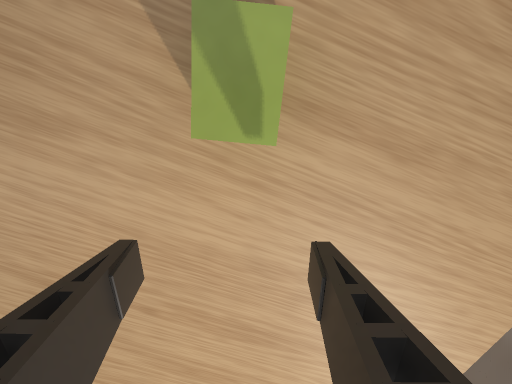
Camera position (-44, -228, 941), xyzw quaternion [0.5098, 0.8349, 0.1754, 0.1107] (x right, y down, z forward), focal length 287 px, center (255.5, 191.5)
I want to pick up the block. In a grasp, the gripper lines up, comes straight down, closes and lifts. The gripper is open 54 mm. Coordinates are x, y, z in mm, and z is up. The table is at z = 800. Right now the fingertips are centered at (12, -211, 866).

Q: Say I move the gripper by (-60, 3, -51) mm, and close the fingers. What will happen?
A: A finger hits the block on the way in.

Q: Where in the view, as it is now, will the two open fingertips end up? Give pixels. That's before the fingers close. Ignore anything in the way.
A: (240, 79) and (372, 80)
